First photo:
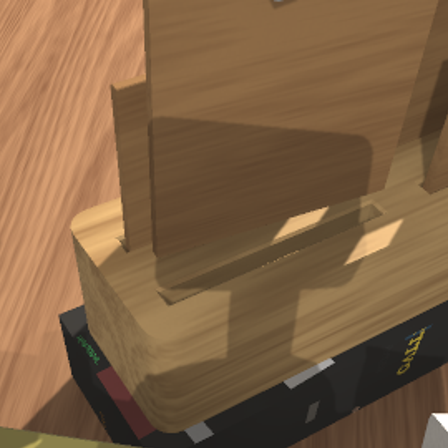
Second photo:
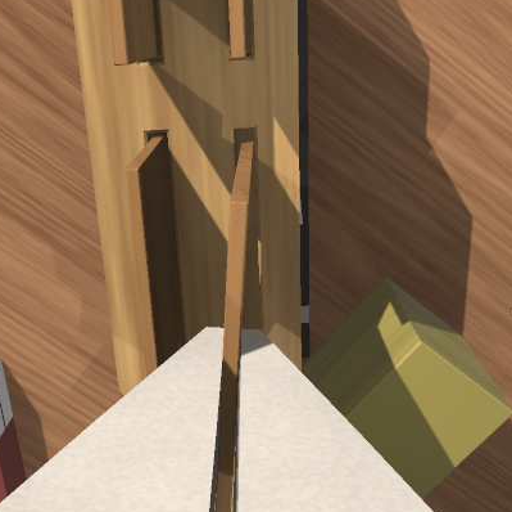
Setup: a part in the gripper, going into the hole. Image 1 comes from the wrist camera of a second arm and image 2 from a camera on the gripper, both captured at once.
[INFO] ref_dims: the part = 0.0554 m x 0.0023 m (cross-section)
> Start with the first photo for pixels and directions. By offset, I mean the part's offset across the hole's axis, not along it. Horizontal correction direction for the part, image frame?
right

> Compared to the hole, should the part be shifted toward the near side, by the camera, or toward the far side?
Toward the near side, 1.1 mm.

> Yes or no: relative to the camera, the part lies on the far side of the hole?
Yes

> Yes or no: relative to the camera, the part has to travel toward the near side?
Yes

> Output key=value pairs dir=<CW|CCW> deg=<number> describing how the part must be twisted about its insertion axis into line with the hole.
dir=CCW deg=5

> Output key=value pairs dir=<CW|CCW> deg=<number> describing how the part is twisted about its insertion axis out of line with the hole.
dir=CW deg=5
